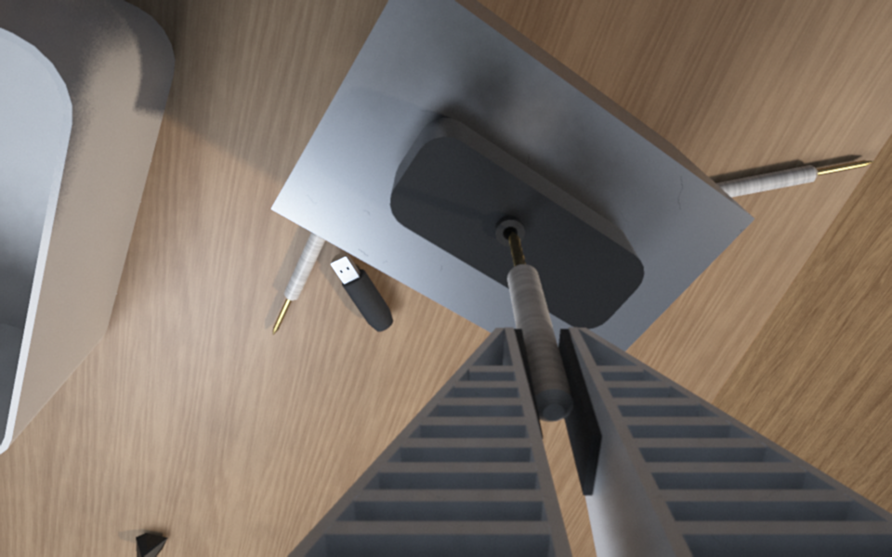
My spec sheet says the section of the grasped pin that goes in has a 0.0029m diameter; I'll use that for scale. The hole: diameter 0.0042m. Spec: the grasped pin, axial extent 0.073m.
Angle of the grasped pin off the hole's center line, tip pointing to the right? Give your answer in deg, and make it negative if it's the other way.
0
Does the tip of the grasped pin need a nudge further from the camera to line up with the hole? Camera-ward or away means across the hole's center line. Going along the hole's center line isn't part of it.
Yes
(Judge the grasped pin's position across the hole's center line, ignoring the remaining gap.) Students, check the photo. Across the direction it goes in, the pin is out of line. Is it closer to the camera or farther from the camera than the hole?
Closer
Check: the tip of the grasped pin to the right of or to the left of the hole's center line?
Right
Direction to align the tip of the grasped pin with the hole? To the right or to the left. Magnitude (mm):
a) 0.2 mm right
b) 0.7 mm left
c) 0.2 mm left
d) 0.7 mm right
b
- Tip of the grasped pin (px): [512, 232]
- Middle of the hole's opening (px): [510, 233]
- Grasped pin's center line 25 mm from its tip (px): [522, 276]
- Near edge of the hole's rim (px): [508, 226]
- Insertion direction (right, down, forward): [0.00, -0.48, 0.88]
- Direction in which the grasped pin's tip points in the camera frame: [0.00, -0.48, 0.88]
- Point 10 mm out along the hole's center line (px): [513, 249]
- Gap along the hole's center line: 1.3 mm
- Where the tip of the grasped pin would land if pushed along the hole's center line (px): [512, 230]
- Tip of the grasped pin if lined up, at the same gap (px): [510, 235]
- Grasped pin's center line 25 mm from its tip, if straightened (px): [522, 276]
